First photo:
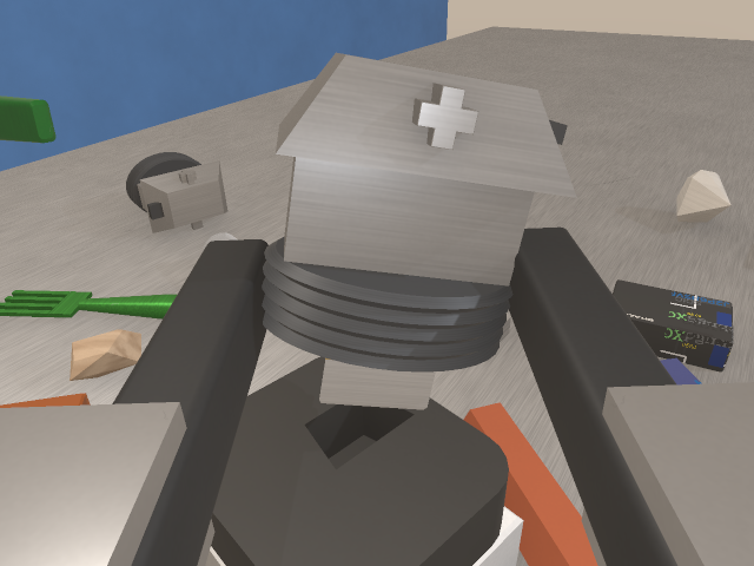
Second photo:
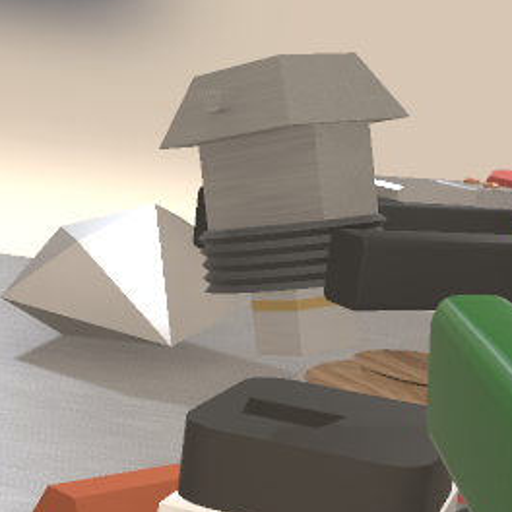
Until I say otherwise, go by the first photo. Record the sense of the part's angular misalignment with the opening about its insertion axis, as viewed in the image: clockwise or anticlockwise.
clockwise

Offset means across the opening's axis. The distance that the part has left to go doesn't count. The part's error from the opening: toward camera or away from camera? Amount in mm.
Toward camera, 4.0 mm.

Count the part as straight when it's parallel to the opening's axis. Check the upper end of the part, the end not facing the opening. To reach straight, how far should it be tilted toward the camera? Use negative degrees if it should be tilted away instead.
9°

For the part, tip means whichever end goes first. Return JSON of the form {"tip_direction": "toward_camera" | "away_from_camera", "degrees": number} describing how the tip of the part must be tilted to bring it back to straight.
{"tip_direction": "away_from_camera", "degrees": 9}

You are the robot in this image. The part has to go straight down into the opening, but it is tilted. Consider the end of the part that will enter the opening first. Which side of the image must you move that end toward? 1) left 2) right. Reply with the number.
2

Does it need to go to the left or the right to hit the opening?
left

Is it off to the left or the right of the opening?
right

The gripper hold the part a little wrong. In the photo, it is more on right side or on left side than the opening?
Right side
